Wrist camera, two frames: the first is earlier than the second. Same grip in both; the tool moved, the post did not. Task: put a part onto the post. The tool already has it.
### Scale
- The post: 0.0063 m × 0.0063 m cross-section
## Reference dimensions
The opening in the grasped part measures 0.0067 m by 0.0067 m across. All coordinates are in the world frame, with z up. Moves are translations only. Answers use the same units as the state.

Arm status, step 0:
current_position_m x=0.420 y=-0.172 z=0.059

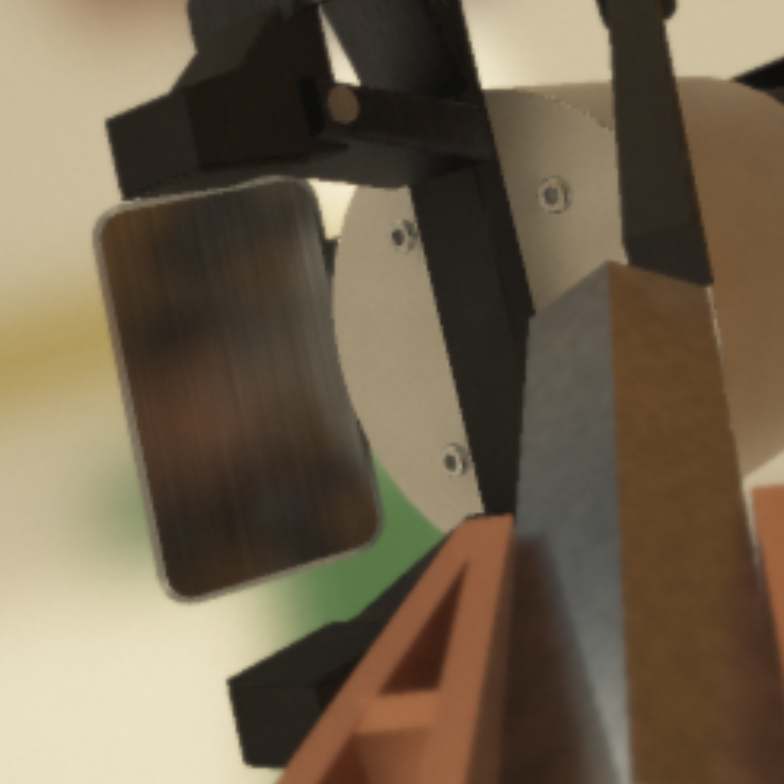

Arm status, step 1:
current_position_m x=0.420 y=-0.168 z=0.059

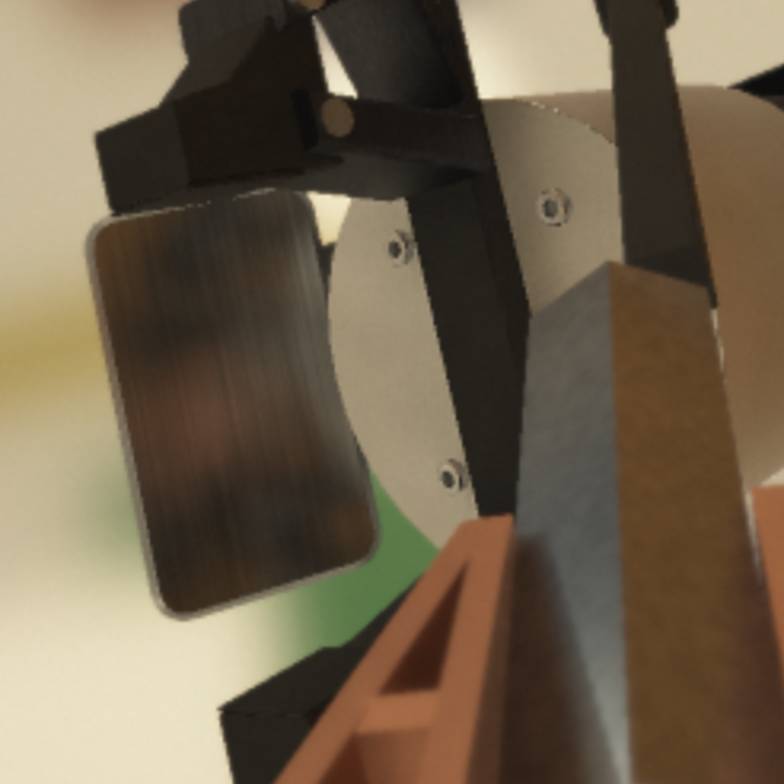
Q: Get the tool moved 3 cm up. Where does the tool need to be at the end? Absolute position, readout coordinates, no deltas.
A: x=0.420 y=-0.168 z=0.089

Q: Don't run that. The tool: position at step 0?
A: x=0.420 y=-0.172 z=0.059
